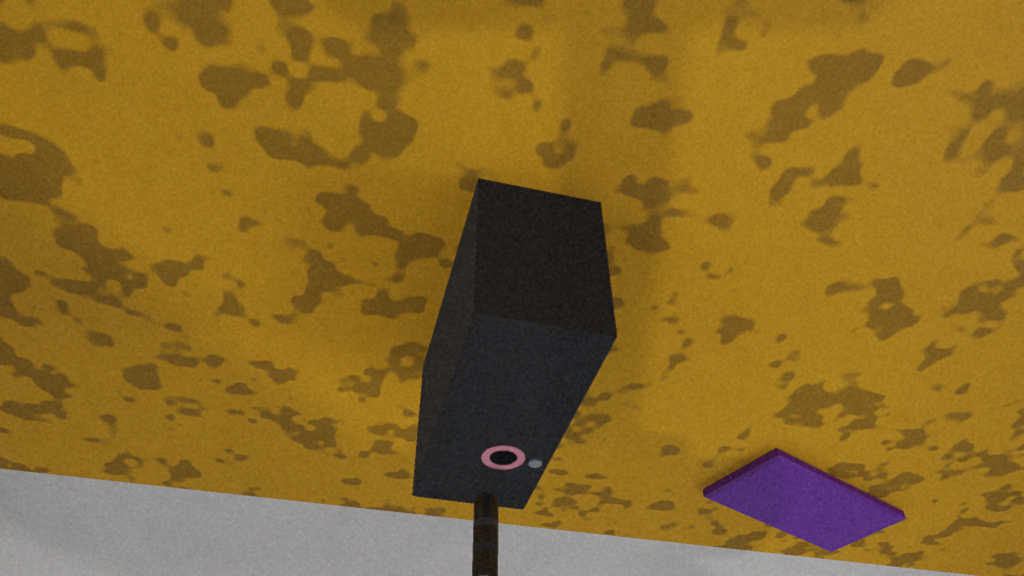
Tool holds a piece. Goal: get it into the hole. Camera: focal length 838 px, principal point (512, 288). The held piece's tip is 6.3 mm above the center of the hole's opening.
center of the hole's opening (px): (503, 457)
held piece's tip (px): (486, 496)
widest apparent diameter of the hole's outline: 28 px
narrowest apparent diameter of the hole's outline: 15 px
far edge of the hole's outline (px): (503, 465)
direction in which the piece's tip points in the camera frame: [-0.01, -0.73, 0.69]
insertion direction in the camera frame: [-0.01, -0.73, 0.69]
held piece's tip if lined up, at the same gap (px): (503, 495)
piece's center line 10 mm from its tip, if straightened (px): (485, 563)
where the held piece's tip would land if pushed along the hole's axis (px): (486, 458)

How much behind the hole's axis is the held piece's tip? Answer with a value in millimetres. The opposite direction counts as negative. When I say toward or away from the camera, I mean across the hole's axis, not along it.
0.2

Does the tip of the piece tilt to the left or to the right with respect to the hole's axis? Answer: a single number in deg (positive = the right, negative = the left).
0.0

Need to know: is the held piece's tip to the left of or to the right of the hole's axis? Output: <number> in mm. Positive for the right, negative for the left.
-2.4
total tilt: 0.0°
